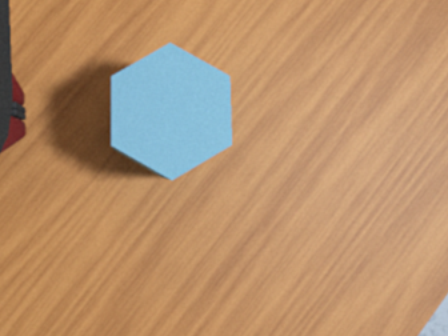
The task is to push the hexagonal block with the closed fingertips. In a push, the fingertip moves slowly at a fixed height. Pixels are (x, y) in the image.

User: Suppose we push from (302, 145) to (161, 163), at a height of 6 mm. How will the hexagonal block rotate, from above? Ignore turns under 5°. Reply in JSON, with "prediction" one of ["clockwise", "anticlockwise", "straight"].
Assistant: {"prediction": "clockwise"}
